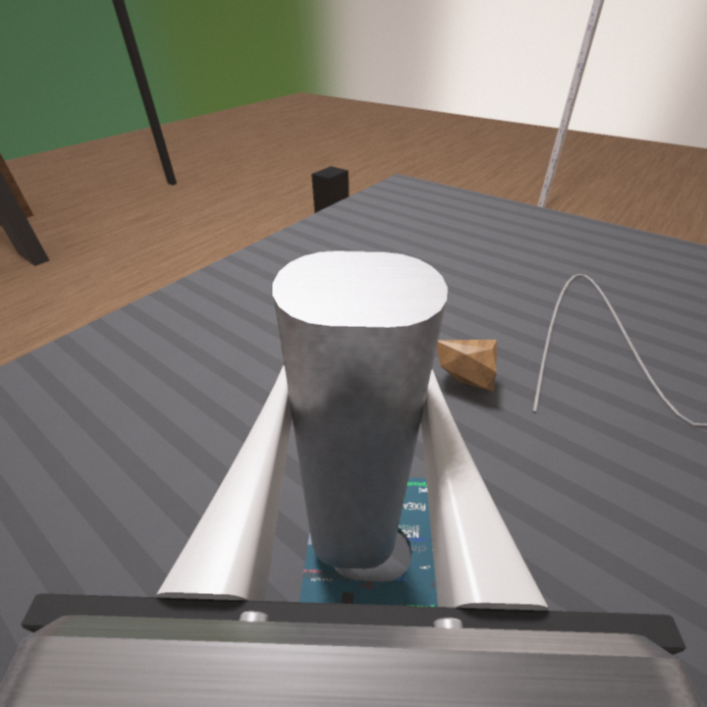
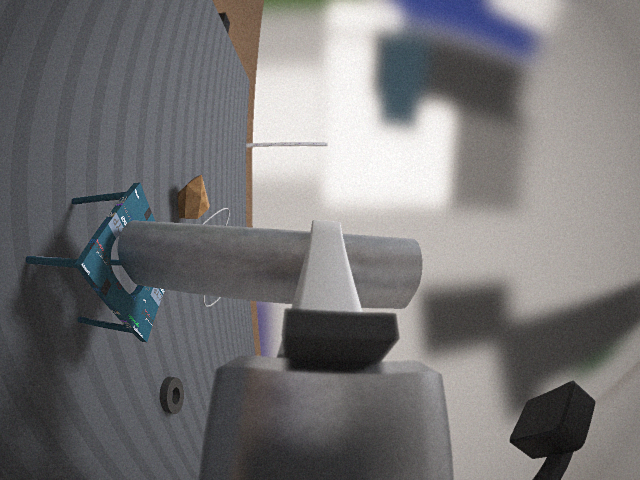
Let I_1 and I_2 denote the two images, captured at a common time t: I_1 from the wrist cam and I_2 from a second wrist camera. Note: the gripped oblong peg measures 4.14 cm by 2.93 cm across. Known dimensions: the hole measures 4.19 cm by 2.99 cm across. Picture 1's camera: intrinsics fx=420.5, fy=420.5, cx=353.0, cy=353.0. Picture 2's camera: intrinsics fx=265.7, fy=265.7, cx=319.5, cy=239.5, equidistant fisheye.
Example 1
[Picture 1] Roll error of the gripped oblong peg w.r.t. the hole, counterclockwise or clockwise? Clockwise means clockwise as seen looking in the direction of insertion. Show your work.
Across its tip, its midline runs from x=311, y=535 to x=394, y=538
Matched to the hole, that would run from x=312, y=533 to x=394, y=539
So it's rolled about 2° counterclockwise
So: counterclockwise
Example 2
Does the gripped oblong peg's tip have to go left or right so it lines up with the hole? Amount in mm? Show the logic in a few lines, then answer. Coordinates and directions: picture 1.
Tip at x=353, y=536, hole at x=370, y=549
Gap along the axis ≈ 9.9 mm
Pushed straight in, it lands at x=353, y=545
Its miss has a component of 16.4 px left
Scale that way ≈ 1.97 px/mm
Offset = 16.4 / 1.97 = 8.3 mm
So: 8.3 mm right
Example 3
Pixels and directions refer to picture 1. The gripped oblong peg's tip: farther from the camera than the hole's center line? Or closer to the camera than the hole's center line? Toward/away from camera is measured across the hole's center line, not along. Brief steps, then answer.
Picture 1: tip at x=353, y=536, hole at x=370, y=549
Picture 2: tip at x=137, y=253, hole at x=130, y=264
Let g be the gap along the axis, d the offset away from picture 1's camera, and s the offset to the right in picture 1
s ≈ -8.3 mm
In picture 1 it looks 5.5 mm out along the axis: 0.41 g + 0.91 d + 0.04 s = 5.5
In picture 2 it looks 4.5 mm out along the axis: 0.79 g + 0.37 d + 0.49 s = 4.5
Solving: g = 9.9 mm, d = 1.9 mm
So: farther
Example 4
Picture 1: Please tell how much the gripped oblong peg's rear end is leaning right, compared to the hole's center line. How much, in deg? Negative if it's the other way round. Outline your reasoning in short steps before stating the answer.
Tip at x=353, y=536
50 mm back along its center line: x=354, y=488
If it were straight, that would be at x=350, y=480
The difference has a component of 3.7 px right
At about 2.42 px/mm, that's 3.7 / 2.42 = 1.5 mm
Its rear end leans asin(1.5 / 50) = 2° that way, so its tip points left
So: 2
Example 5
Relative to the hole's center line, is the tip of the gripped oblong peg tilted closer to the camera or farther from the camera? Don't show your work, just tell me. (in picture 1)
farther
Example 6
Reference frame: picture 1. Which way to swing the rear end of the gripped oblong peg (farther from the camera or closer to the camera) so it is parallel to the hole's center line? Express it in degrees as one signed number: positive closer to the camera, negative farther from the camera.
-4
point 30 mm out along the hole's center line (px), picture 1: x=370, y=520
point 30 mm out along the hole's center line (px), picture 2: x=169, y=266
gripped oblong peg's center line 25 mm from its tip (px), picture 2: x=172, y=257
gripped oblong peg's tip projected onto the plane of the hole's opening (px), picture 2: x=125, y=253
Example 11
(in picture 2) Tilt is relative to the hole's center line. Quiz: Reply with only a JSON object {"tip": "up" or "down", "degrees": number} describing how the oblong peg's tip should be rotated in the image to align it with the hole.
{"tip": "down", "degrees": 4}
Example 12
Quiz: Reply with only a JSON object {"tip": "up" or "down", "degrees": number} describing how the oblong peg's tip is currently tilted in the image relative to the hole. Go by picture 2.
{"tip": "up", "degrees": 4}
